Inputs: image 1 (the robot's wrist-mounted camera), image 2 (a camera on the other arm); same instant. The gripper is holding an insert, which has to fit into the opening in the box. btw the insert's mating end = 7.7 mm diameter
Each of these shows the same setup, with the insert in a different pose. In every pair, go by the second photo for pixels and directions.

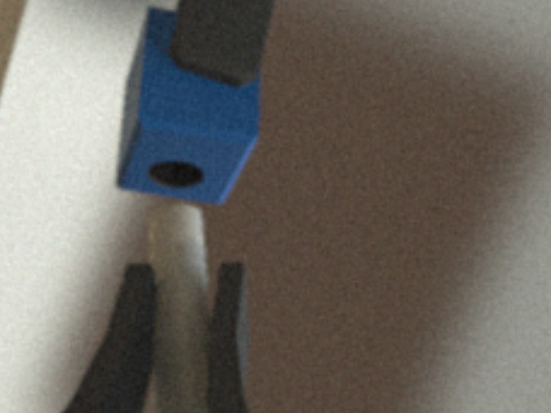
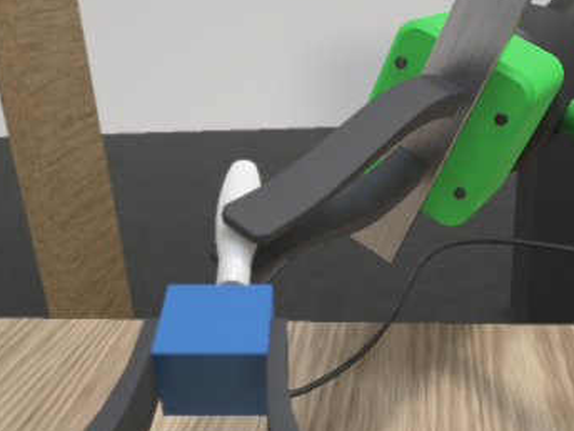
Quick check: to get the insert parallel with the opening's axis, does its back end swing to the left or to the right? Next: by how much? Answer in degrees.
2 degrees right
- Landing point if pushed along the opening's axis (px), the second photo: [228, 316]

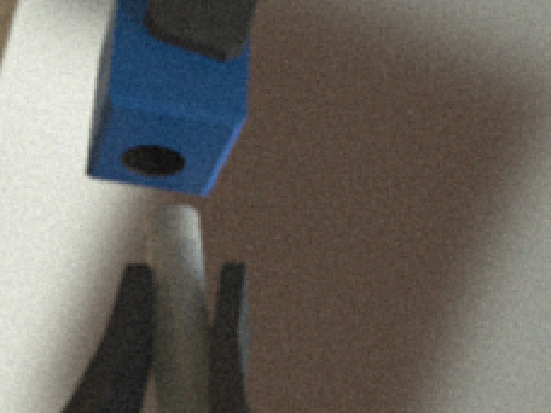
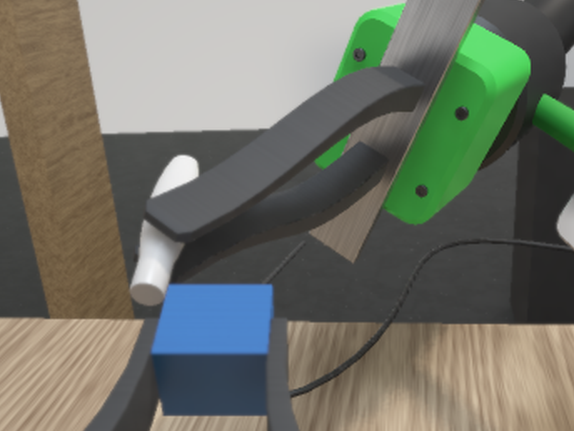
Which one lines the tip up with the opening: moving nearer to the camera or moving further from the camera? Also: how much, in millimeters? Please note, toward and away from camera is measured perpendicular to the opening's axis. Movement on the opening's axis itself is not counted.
1.4 mm further
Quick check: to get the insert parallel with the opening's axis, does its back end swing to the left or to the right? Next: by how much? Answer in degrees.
0 degrees
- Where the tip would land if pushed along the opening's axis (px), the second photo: [146, 296]

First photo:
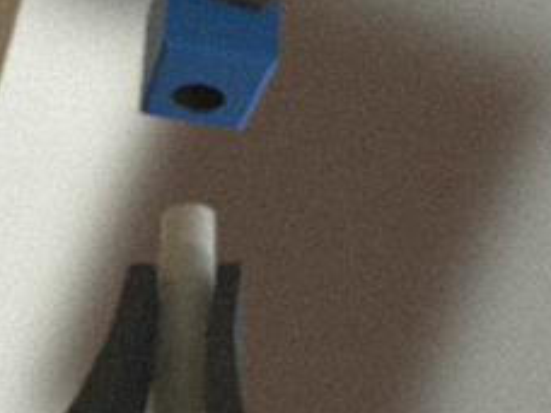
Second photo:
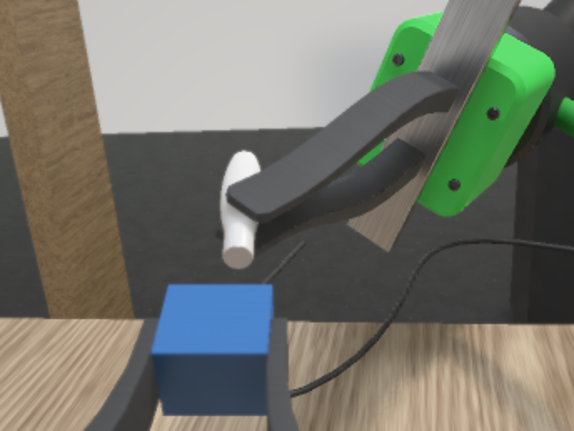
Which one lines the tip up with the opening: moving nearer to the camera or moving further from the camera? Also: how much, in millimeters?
0.6 mm nearer
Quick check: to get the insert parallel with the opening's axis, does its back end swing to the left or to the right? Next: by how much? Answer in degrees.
3 degrees right
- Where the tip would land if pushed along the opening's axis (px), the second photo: [229, 319]
